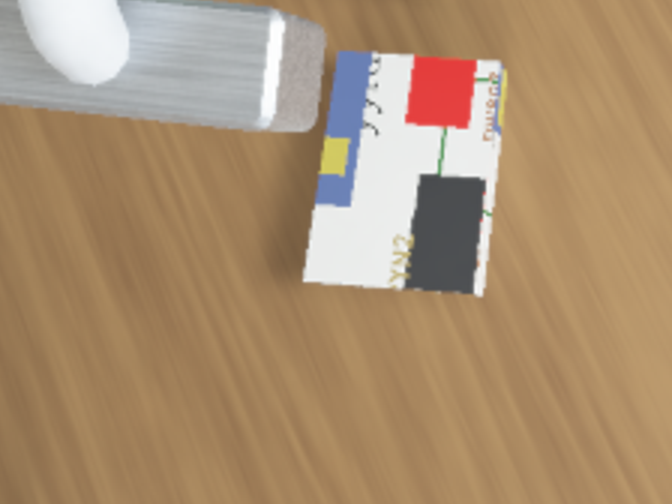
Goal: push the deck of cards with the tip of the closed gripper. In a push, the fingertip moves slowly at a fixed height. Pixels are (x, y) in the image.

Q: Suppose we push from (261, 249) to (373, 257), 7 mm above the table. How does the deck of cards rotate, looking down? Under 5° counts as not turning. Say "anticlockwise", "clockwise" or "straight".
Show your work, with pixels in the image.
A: In the image, it goes mostly right.
The center of mass is at (410, 172).
The push's line passes below the center of mass.
Pushing right, below the center of mass, turns it counterclockwise.
Answer: anticlockwise
